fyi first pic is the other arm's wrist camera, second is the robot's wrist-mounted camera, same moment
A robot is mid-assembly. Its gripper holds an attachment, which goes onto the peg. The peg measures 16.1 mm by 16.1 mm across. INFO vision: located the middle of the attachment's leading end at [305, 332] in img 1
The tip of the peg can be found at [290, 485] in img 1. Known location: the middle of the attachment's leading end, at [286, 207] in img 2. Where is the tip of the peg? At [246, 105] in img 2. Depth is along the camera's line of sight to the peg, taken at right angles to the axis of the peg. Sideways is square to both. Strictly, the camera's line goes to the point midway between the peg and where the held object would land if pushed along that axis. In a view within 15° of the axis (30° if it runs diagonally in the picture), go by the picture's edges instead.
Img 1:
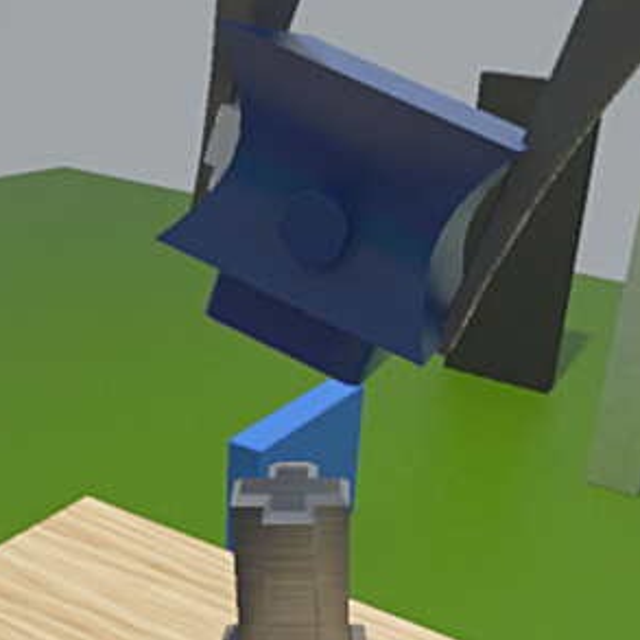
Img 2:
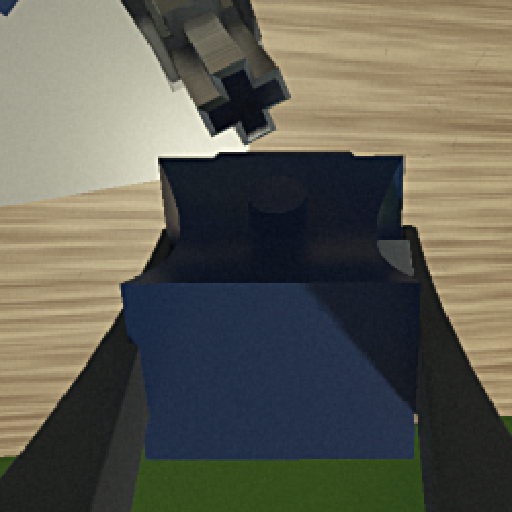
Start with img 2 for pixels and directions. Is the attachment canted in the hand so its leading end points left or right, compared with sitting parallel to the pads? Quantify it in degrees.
0°

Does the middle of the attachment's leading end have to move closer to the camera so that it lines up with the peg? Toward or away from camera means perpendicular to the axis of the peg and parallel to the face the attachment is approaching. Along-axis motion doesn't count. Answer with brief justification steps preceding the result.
Img 2: leading end at [286, 207], peg at [246, 105]
Img 1: leading end at [305, 332], peg at [290, 485]
Let g be the gap along the axis, d the offset away from img 2's camera, and s the offset to the right in img 2
s ≈ -3.3 mm
In img 2 it looks 17.6 mm out along the axis: 0.48 g + 0.88 d + 0.02 s = 17.6
In img 1 it looks 21.1 mm out along the axis: 0.88 g + 0.48 d - 0.02 s = 21.1
Solving: g = 18.4 mm, d = 10.0 mm
Answer: Yes

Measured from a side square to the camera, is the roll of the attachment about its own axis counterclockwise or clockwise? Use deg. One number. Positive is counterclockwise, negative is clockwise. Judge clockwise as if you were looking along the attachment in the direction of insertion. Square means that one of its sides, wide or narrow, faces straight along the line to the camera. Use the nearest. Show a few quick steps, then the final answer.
Across its leading end, its midline runs from [217, 207] to [356, 206]
Square to the camera, that would run from [217, 202] to [355, 211]
So it's rolled about 5° counterclockwise
Answer: +5

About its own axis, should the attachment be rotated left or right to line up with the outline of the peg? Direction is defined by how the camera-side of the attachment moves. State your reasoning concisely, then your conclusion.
Across its leading end, its midline runs from [217, 207] to [356, 206]
Matched to the peg, that would run from [222, 224] to [352, 189]
So it's rolled about 18° right
Answer: Left
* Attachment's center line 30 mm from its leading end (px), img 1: [386, 121]
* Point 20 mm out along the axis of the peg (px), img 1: [286, 348]
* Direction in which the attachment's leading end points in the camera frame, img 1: [-0.36, 0.84, 0.41]
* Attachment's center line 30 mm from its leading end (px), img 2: [276, 348]
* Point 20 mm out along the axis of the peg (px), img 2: [279, 156]
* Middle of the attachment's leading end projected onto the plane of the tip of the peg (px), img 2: [256, 156]
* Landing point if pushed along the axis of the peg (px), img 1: [308, 451]
